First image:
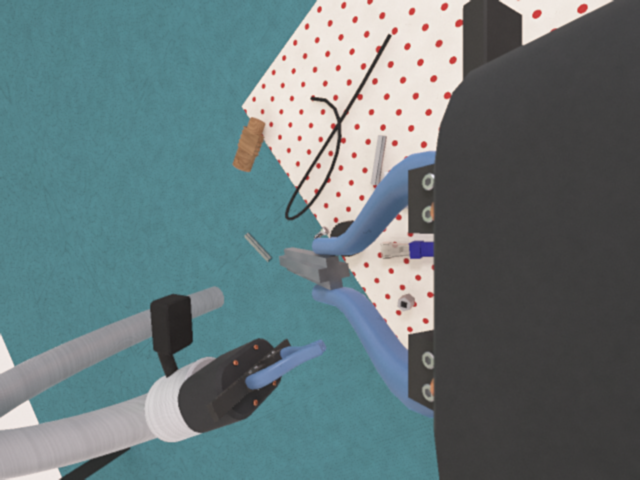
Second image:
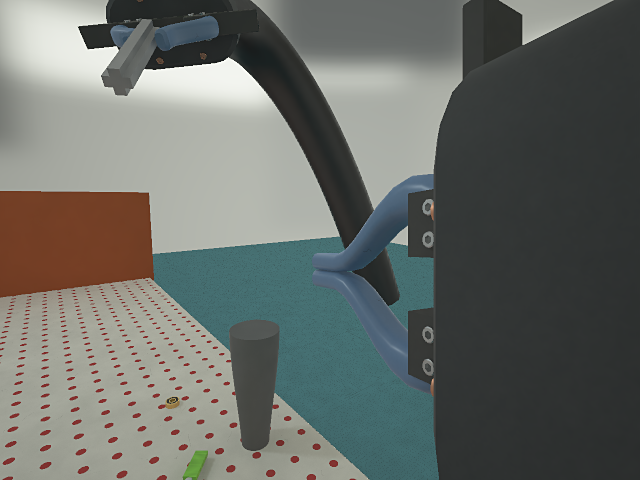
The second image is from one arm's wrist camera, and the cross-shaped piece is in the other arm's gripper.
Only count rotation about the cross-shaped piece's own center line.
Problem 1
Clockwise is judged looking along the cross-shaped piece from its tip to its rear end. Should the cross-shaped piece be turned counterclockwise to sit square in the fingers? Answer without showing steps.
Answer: yes

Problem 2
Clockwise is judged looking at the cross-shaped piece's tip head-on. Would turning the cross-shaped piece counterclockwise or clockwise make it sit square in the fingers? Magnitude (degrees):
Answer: counterclockwise, 10°

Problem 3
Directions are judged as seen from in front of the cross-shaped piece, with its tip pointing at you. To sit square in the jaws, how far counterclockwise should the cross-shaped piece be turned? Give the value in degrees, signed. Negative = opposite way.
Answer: 10
